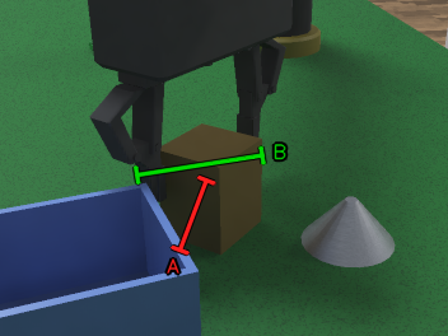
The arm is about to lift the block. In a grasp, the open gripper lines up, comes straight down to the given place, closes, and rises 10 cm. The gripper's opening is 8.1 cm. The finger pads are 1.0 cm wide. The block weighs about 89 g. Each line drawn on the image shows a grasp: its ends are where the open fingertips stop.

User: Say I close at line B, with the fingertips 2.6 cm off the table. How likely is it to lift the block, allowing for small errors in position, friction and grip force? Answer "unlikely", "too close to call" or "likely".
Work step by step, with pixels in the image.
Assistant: Open fingertips: (137, 175) and (262, 155)
Way in: clear.
The fingers overlap it by 2.8 cm from their tips.
They meet a corner or a slope.
That's too steep for friction to hold.
Answer: unlikely
